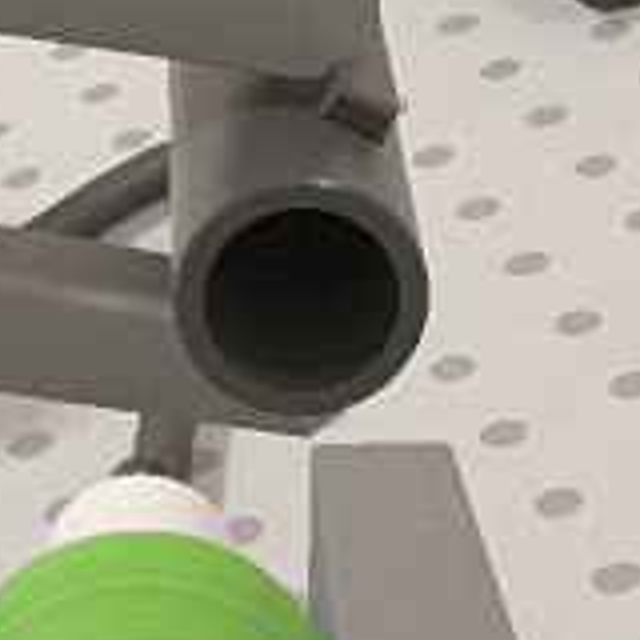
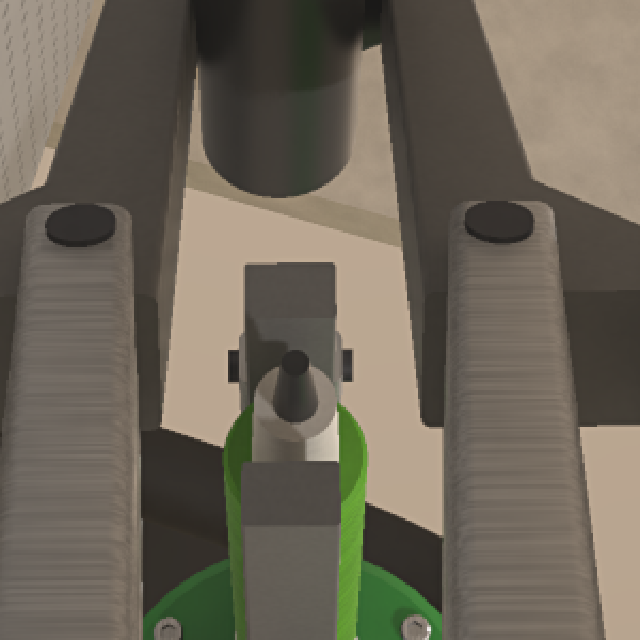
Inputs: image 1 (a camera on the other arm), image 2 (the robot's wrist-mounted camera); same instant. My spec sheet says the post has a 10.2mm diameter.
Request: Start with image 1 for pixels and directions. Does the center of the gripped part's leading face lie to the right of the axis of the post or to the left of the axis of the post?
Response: right
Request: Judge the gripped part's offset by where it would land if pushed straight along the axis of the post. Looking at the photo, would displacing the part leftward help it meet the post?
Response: Yes
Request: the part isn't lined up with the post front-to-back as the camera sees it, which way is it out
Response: back, away from the camera
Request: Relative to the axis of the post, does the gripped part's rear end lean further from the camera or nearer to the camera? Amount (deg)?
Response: 1° nearer
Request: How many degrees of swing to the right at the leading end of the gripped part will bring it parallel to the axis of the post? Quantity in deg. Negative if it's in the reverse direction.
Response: 0
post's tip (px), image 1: (139, 483)
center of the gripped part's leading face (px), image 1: (301, 300)
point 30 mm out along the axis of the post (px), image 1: (138, 274)
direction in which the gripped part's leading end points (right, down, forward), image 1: [0.00, 0.36, -0.93]
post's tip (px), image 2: (295, 363)
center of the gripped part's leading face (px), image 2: (278, 132)
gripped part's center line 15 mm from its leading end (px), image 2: (279, 41)
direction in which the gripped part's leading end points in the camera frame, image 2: [-0.02, 0.66, 0.75]
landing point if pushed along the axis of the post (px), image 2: (280, 282)
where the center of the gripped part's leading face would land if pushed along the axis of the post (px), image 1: (328, 510)
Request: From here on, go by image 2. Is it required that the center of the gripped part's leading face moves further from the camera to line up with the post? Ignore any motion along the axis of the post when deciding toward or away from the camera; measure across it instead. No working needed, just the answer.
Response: no
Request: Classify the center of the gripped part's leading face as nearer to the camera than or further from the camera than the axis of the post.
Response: further
